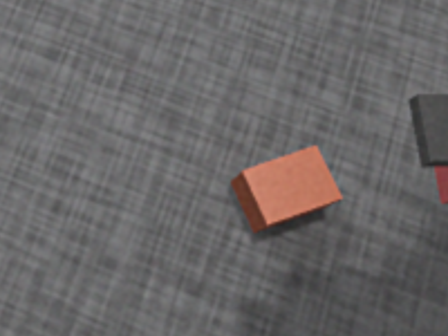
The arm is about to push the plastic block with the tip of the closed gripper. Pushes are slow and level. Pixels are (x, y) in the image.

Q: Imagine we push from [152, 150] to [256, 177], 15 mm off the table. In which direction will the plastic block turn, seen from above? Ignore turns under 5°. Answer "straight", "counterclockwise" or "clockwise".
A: straight
